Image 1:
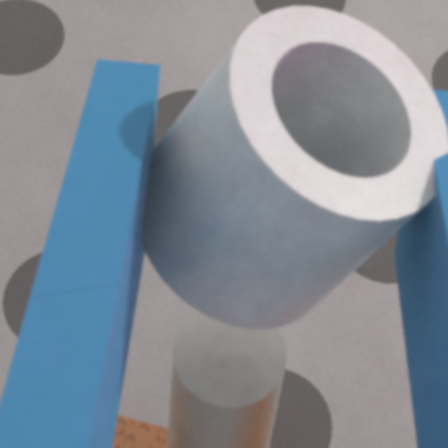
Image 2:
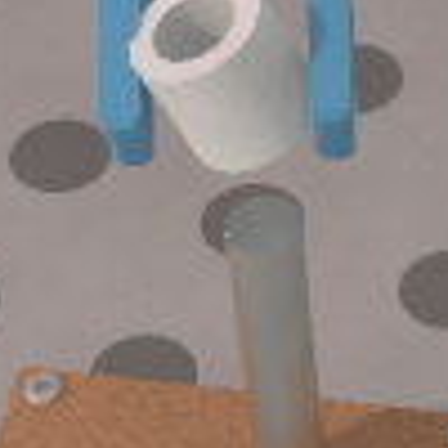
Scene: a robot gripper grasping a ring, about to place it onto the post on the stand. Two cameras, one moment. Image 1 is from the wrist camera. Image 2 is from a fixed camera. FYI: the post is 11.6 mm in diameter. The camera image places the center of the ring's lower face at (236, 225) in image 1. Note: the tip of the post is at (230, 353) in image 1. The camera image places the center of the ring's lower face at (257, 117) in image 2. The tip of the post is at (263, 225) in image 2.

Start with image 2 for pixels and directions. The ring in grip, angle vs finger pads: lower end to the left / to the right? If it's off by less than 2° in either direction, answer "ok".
right
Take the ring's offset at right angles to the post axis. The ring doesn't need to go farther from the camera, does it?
Yes, it does.
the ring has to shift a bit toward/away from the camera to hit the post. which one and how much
away, 0.8 mm
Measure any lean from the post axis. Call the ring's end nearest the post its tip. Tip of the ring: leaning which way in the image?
Right
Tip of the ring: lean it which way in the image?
Left
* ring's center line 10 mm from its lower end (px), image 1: (286, 169)
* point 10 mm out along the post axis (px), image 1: (236, 305)
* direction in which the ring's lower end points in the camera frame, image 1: [-0.45, 0.60, 0.66]
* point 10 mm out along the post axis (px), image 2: (258, 178)
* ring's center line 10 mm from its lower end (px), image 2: (226, 72)
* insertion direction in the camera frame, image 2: [0.00, 0.66, 0.75]
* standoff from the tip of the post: 23.3 mm
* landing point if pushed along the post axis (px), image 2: (269, 228)
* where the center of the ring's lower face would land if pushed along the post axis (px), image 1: (221, 345)
